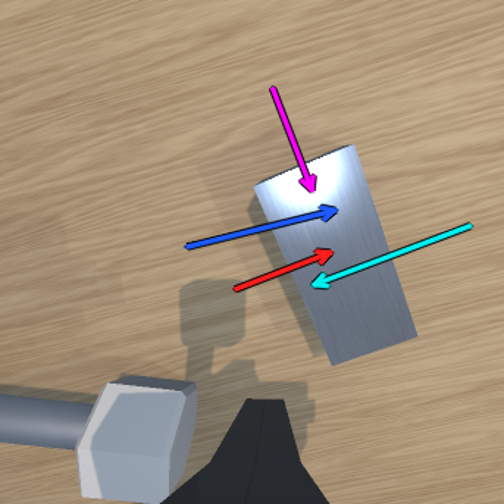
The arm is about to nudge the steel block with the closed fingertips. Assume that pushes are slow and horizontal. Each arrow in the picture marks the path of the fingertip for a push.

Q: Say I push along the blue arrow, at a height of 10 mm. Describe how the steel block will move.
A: It slides, and turns clockwise by about 40° (seen from above).
